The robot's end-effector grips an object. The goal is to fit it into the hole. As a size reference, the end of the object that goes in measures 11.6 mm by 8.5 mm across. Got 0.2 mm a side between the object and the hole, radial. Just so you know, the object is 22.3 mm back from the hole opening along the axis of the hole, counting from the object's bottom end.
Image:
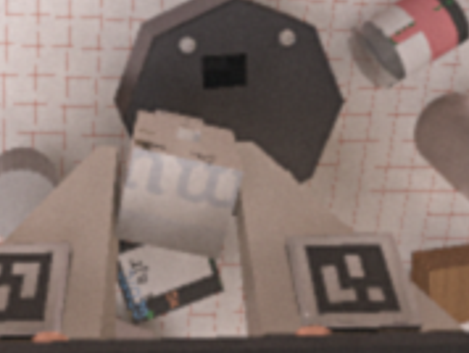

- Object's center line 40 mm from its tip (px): (177, 200)
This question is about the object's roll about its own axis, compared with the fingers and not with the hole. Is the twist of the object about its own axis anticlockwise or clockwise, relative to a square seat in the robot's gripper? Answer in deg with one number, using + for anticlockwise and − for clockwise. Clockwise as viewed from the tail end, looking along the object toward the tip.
-15
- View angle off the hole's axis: 21°
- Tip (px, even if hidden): (174, 130)
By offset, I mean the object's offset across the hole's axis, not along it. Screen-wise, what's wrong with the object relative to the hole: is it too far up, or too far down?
It's too far down on the screen.
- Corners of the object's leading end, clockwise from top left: (156, 110), (201, 120), (193, 150), (149, 141)
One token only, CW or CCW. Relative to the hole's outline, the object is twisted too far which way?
CW
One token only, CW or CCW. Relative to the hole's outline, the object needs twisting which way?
CCW
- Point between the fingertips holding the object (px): (175, 157)
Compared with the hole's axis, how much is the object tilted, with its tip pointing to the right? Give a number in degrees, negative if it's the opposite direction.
11
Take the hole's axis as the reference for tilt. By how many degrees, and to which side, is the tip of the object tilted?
11° to the right
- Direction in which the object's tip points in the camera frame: [0.01, -0.25, 0.97]
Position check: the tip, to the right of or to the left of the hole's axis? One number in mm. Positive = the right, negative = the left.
-18.3
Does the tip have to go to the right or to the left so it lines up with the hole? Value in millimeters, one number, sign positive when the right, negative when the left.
18.3
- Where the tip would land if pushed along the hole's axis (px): (159, 104)
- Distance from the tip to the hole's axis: 20.2 mm
